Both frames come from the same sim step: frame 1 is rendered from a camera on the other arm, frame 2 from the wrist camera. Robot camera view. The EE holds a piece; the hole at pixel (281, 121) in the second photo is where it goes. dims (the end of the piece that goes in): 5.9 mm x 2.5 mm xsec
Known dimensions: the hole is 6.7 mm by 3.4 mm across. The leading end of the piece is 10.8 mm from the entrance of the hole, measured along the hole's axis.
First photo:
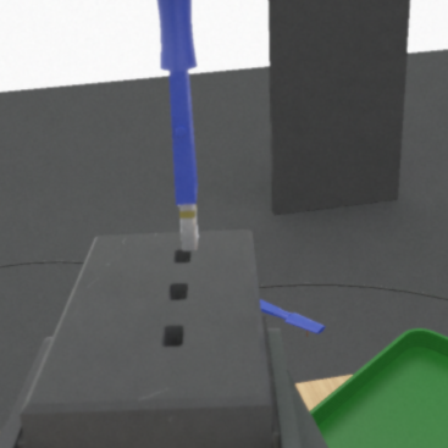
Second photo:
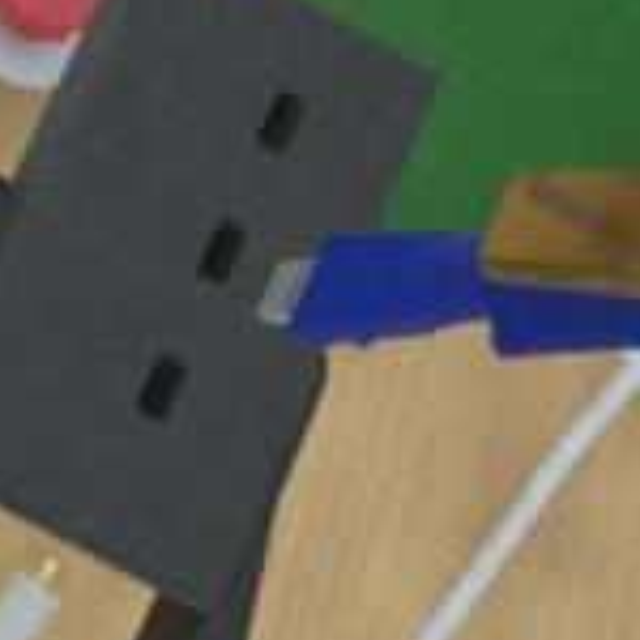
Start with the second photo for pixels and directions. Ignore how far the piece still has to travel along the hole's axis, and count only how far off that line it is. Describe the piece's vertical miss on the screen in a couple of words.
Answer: Too far down

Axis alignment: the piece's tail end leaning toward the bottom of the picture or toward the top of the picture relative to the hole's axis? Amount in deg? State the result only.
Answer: down, 0.2 deg

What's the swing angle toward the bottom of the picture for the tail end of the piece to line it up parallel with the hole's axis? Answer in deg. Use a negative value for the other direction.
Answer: -0.2

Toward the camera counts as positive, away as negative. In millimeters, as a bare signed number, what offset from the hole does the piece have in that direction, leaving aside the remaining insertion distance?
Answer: 9.8

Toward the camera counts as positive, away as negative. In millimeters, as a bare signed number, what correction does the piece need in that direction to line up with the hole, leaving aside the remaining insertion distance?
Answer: -9.8

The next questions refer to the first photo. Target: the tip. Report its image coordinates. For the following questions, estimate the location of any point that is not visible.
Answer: (190, 243)

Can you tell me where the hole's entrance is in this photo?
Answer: (182, 256)

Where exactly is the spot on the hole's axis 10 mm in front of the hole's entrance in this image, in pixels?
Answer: (179, 209)

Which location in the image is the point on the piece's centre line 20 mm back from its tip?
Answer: (182, 129)

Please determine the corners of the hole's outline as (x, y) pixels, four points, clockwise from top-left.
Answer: (175, 249), (191, 249), (190, 262), (173, 263)

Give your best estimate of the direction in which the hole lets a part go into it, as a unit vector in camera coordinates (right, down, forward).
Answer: [0.05, 0.93, 0.36]

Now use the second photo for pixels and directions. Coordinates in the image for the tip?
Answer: (278, 293)

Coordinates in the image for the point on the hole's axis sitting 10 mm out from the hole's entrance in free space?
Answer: (324, 107)

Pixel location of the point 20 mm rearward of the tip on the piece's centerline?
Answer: (379, 286)

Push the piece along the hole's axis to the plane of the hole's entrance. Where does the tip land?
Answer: (233, 297)

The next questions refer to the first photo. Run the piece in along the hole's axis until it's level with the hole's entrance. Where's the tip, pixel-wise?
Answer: (194, 300)
